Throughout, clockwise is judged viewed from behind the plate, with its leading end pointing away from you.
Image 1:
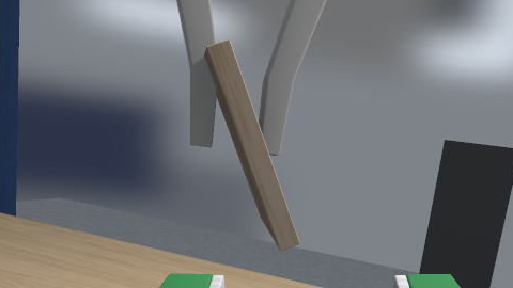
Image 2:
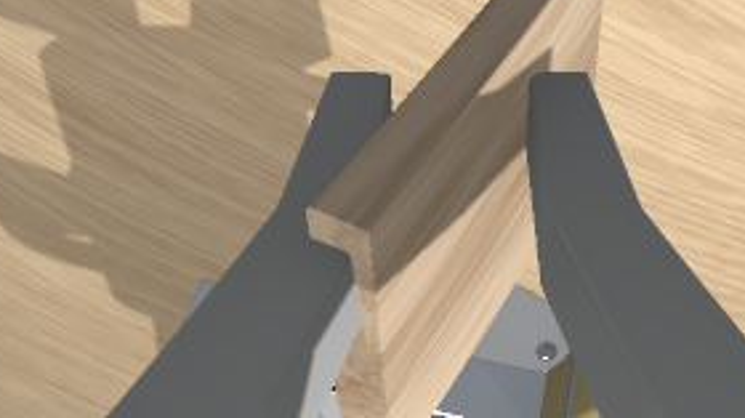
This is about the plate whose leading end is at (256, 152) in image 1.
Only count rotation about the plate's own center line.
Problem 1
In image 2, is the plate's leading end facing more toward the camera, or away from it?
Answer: Away
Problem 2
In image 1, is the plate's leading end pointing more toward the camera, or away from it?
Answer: Toward
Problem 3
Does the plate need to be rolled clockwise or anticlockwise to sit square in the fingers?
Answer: Anticlockwise
